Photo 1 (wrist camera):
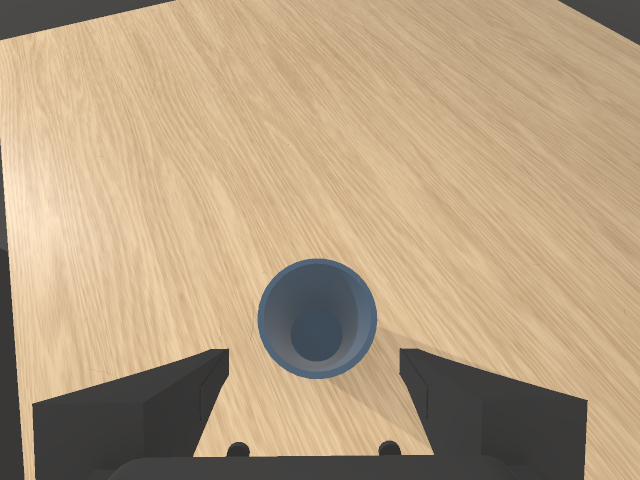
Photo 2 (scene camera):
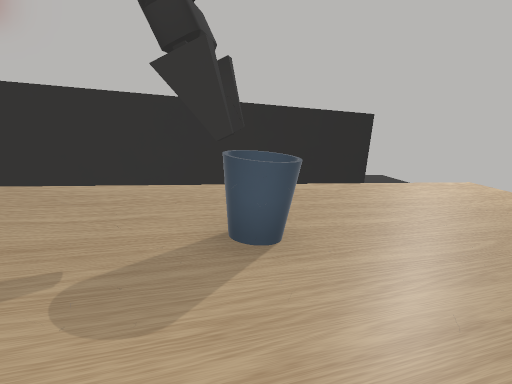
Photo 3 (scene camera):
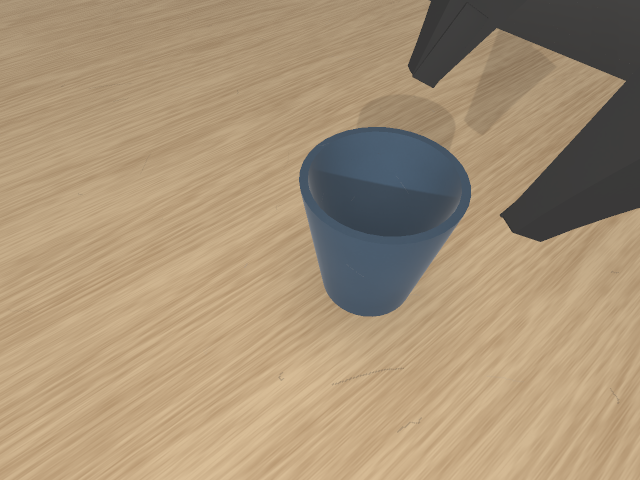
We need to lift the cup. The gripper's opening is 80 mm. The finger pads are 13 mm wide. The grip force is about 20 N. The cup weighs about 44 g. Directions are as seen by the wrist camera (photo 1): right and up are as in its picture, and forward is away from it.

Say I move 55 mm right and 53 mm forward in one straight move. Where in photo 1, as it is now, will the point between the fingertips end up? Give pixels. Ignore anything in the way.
(400, 326)

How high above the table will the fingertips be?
41 mm

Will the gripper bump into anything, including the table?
Yes.

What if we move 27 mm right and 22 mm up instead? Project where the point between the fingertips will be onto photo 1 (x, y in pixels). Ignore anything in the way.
(371, 314)

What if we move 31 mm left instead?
(249, 361)

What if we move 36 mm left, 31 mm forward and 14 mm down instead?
(253, 362)

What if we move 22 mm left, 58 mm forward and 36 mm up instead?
(284, 271)
